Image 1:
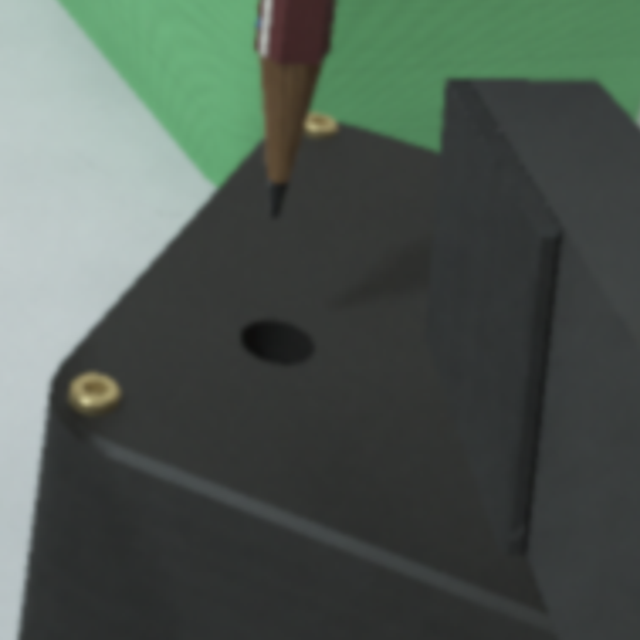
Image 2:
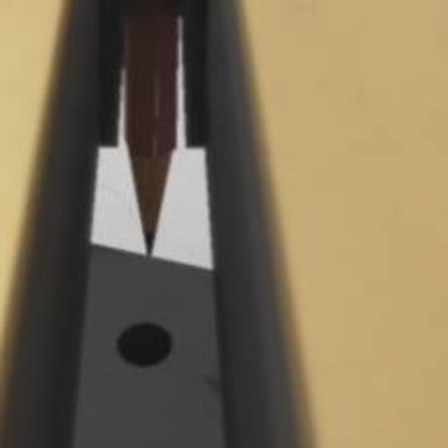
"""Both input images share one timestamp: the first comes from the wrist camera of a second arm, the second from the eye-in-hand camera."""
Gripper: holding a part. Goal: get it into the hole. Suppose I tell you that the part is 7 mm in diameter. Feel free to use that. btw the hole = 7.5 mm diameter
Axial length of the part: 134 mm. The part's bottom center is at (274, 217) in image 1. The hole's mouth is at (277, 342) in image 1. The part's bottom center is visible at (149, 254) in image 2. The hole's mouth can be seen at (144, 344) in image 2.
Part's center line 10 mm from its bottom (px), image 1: (284, 121)
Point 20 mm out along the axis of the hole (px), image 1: (316, 165)
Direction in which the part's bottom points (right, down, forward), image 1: [-0.06, 0.87, 0.48]
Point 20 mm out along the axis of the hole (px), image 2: (139, 229)
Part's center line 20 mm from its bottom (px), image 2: (150, 122)
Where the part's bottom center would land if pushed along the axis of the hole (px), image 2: (152, 328)
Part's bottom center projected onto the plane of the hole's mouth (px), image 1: (250, 331)
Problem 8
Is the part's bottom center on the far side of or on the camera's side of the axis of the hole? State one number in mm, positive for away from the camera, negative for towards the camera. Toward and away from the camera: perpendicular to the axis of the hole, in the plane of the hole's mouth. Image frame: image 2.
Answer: 2.6
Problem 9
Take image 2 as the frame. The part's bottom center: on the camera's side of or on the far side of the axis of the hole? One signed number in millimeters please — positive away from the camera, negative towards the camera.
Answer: 2.6
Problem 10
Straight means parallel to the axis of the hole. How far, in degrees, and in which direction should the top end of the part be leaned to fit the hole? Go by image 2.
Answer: 2.4° to the left
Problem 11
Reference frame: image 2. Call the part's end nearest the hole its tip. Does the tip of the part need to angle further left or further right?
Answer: Further right
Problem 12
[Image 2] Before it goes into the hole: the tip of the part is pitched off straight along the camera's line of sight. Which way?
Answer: Toward the lens
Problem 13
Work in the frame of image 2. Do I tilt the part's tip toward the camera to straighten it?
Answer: No.
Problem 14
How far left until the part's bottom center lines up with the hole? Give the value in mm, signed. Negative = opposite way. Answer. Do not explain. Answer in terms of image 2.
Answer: 1.1
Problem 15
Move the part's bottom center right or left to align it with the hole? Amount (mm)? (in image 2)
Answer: 1.1 mm left
